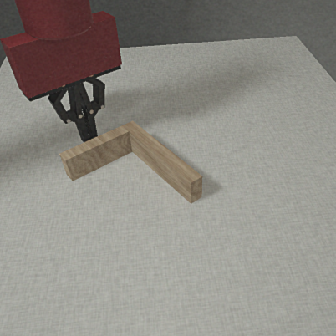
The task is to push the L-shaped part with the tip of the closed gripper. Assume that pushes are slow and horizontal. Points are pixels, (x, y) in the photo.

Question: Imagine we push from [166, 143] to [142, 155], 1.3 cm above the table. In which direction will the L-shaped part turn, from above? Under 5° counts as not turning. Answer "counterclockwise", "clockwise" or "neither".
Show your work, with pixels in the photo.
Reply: In the photo, it goes mostly left.
The center of mass is at [135, 156].
The push's line passes through the center of mass.
Pushing left, through the center of mass, slides it with almost no turn.
Answer: neither
